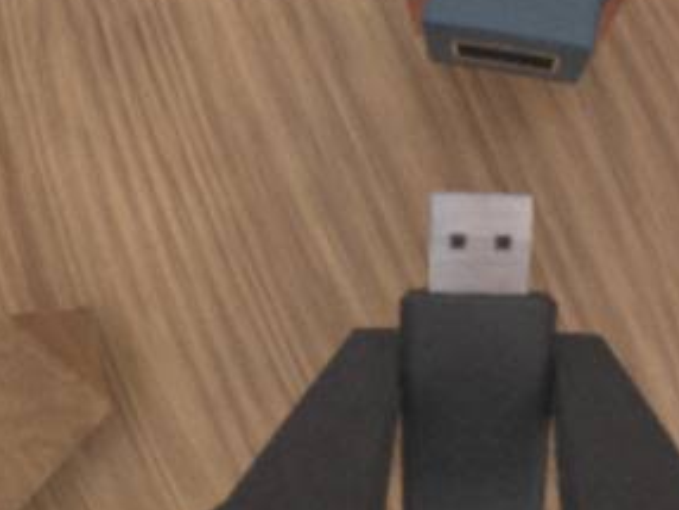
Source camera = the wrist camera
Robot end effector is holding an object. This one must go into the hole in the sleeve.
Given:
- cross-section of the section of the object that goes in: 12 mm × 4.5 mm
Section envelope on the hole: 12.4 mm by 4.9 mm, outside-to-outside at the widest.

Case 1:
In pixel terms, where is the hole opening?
(505, 56)

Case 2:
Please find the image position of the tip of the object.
(481, 193)

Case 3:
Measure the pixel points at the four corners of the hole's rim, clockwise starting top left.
(456, 41), (556, 57), (551, 71), (457, 56)

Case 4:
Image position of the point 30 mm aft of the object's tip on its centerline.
(475, 433)

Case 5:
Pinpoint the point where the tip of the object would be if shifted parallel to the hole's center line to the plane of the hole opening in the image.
(505, 53)

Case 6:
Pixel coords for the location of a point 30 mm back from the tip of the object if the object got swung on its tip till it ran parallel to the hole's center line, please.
(443, 437)

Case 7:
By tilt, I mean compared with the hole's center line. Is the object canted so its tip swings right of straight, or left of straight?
Left

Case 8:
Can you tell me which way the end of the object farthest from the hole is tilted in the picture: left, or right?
Right

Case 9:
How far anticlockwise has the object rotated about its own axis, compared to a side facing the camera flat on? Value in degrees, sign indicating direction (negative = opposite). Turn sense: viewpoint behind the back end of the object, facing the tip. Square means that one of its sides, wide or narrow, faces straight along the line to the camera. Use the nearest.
0

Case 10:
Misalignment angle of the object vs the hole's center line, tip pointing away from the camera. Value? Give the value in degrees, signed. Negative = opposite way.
-6
